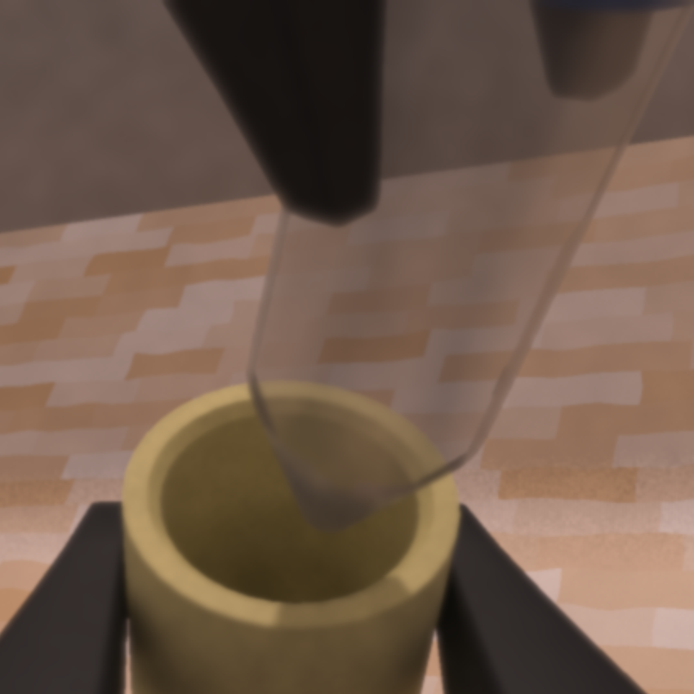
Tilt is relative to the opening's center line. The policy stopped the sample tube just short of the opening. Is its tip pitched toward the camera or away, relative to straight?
Its tip is pitched away from the camera.

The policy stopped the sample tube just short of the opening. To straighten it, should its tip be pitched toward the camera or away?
Its tip should be pitched toward the camera.

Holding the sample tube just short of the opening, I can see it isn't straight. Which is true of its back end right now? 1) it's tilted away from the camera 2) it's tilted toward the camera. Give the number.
2

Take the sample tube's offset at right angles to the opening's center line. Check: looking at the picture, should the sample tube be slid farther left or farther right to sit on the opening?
Farther left

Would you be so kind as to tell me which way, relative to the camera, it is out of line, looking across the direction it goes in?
Toward the camera

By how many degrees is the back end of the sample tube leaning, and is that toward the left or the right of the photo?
7°, toward the right.

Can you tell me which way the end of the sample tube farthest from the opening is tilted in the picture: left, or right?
Right

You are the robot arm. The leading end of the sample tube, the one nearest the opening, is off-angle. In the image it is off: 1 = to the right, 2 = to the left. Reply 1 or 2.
2
